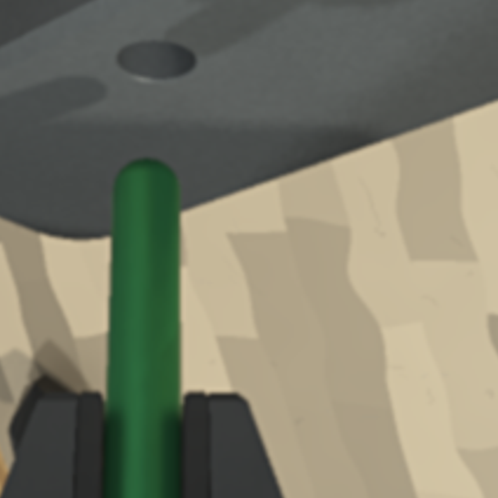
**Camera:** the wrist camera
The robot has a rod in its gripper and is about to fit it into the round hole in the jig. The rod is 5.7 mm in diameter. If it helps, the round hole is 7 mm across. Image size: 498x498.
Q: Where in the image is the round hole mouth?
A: (156, 62)
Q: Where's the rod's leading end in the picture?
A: (147, 164)
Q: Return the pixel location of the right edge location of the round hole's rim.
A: (195, 63)
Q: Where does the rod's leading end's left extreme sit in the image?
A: (131, 163)
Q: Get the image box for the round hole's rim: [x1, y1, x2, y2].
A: [117, 41, 195, 81]
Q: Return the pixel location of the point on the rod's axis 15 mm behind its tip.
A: (144, 324)
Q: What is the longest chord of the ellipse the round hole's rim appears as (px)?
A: 79
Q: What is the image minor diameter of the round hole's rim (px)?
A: 40
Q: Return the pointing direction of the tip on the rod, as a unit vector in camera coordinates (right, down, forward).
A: [-0.02, -0.79, 0.61]
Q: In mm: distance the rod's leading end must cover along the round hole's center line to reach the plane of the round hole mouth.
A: 10.2 mm
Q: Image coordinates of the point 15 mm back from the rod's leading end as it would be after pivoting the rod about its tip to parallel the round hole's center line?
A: (139, 336)
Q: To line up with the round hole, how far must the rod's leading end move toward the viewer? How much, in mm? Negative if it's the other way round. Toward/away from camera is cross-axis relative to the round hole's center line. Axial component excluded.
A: -0.4
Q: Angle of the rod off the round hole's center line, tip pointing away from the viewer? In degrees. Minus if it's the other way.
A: +9
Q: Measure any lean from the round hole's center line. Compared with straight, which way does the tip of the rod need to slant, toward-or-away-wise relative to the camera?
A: Toward the camera
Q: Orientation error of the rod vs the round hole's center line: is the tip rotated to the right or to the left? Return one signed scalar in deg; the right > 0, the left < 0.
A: -1
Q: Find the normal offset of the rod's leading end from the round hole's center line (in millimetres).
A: 0.6
